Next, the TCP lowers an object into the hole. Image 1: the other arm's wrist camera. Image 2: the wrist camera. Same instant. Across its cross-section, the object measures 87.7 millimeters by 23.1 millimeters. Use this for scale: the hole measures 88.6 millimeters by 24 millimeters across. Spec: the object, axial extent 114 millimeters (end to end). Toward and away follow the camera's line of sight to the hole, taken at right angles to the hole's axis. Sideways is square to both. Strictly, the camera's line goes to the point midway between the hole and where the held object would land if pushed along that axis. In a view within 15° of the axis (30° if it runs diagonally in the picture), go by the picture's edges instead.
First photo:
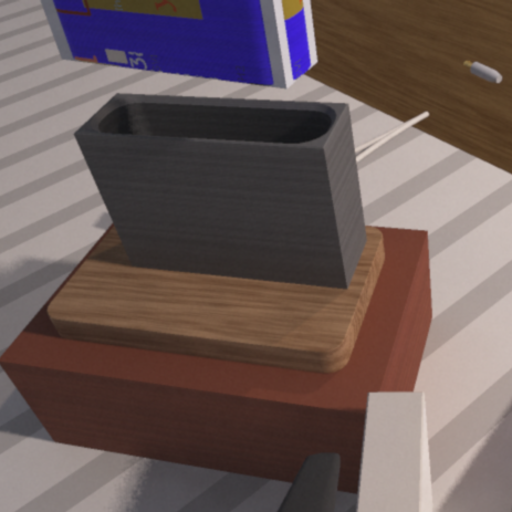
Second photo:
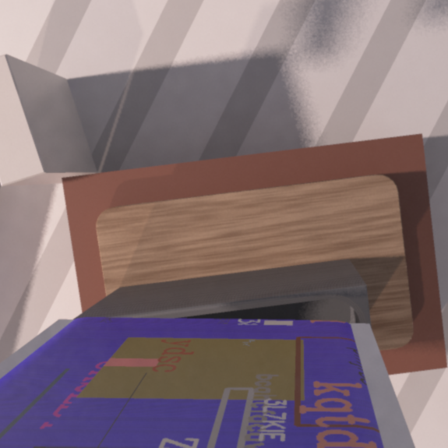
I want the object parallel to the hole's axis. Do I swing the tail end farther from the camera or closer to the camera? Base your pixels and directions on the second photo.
closer
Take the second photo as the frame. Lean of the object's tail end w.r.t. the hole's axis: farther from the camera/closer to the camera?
farther
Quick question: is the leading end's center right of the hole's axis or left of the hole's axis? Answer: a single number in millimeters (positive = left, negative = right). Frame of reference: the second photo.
2
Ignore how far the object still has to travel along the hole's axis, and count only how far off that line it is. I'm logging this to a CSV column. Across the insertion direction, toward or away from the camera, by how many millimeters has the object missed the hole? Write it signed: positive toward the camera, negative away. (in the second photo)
4
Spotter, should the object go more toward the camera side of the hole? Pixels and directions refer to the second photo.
No
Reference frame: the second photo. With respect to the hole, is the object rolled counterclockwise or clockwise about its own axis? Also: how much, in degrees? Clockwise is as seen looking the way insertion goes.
clockwise, 8°
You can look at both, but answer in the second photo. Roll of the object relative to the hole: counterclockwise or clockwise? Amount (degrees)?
clockwise, 8°
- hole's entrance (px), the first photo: (211, 117)
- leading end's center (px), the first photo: (187, 60)
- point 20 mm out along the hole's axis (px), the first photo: (196, 65)
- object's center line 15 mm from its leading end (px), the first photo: (176, 15)
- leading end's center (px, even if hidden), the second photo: (212, 357)
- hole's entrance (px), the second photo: (223, 350)
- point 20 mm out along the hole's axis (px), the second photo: (217, 369)
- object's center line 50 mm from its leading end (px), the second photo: (181, 436)
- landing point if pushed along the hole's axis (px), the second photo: (221, 336)
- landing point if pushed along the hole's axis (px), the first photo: (206, 124)
